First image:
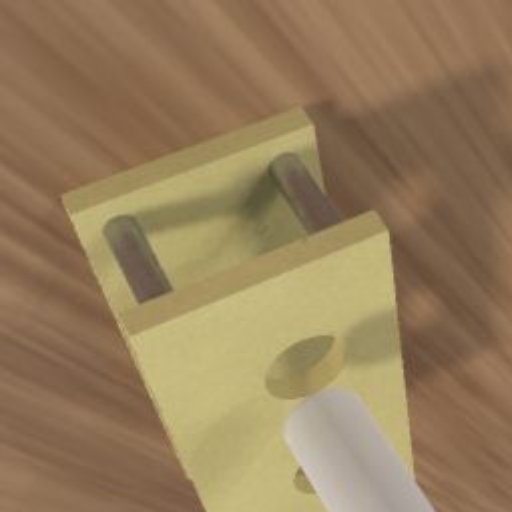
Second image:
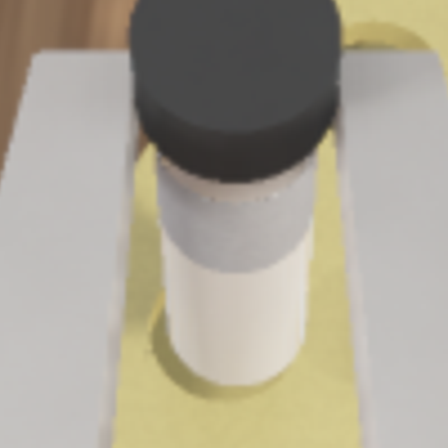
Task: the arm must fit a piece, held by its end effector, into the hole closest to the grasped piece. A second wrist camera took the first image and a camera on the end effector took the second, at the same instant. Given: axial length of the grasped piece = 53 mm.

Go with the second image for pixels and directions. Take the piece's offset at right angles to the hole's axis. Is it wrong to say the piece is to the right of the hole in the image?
No

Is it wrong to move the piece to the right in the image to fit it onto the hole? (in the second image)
Yes

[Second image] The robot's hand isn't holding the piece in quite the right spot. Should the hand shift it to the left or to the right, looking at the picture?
It should shift it to the left.

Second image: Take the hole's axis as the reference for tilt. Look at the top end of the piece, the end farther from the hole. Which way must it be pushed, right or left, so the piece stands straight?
Right

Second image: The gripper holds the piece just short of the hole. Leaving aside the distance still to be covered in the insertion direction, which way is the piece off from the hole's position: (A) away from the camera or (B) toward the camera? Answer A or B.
B

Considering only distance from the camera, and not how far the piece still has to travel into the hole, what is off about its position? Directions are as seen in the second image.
It is too close to the camera

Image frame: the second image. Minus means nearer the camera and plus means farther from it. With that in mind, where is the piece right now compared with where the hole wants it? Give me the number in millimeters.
-3.0 mm
